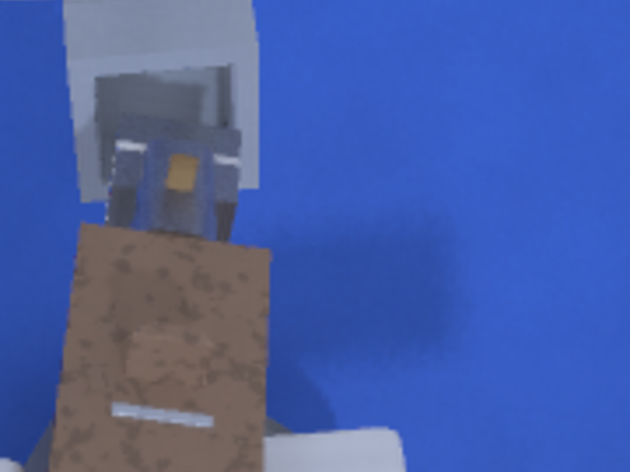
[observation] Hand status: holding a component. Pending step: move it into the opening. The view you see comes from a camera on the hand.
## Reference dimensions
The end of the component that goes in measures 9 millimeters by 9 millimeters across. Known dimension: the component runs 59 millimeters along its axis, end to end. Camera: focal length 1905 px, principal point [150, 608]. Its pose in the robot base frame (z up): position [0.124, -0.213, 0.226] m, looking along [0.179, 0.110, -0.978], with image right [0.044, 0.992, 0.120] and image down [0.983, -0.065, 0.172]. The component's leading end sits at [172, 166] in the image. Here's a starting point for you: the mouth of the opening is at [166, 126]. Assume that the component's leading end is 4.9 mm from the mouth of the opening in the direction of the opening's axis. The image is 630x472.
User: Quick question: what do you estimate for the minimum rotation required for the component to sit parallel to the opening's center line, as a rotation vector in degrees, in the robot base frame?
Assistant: [-5, 2, 5]

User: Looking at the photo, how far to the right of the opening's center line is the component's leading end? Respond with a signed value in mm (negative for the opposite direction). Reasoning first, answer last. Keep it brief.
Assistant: Leading end at [172, 166], opening at [166, 126]
Gap along the axis ≈ 4.9 mm
Pushed straight in, it lands at [168, 122]
Its miss has a component of 2.3 px to the right
Scale that way ≈ 12.96 px/mm
Offset = 2.3 / 12.96 = 0.2 mm
=> 0.2

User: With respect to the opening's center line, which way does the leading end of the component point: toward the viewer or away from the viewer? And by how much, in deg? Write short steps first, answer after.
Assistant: Leading end at [172, 166]
20 mm back along its center line: [157, 354]
If it were straight, that would be at [194, 363]
The difference has a component of 11.5 px toward the viewer
At about 9.69 px/mm, that's 11.5 / 9.69 = 1.2 mm
Its rear end leans asin(1.2 / 20) = 3° that way, so its leading end points away from the viewer
=> 3° away

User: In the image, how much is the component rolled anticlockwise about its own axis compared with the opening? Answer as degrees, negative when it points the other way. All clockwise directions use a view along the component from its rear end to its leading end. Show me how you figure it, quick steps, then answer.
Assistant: Across its leading end, its midline runs from [116, 158] to [228, 174]
Matched to the opening, that would run from [116, 165] to [229, 166]
So it's rolled about 10° clockwise
=> -10

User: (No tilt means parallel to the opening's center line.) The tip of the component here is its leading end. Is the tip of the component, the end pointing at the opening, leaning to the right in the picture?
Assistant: Yes

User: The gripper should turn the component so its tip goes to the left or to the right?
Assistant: So the tip goes to the left.

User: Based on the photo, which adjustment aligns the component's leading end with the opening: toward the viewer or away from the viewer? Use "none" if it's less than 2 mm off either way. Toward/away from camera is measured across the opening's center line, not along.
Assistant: none

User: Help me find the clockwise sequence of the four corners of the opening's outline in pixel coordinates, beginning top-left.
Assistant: [95, 79], [231, 68], [233, 171], [104, 181]

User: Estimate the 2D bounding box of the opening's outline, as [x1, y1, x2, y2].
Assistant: [95, 68, 233, 181]

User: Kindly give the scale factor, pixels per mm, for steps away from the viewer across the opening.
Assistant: 10.0

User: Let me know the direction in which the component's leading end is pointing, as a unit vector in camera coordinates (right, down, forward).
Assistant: [0.06, -0.79, 0.61]

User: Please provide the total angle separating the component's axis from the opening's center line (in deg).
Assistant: 8
